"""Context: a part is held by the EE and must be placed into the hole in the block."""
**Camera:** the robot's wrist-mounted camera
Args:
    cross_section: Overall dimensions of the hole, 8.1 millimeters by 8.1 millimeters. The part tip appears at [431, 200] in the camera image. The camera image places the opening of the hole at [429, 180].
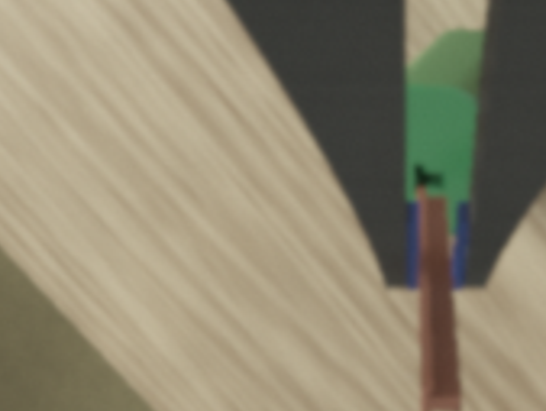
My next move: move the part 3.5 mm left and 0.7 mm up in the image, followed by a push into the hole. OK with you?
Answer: No. Swing the part's rear end 17° left, pivoting on its leading end. Twist it 2° counterclockwise, as seen from its rear end. Then make that move, and guide it straight in.
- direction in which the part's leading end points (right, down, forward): [0.00, -0.50, 0.87]
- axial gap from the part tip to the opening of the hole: 9.8 mm
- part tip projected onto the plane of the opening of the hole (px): [442, 184]
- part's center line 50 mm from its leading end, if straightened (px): [364, 301]
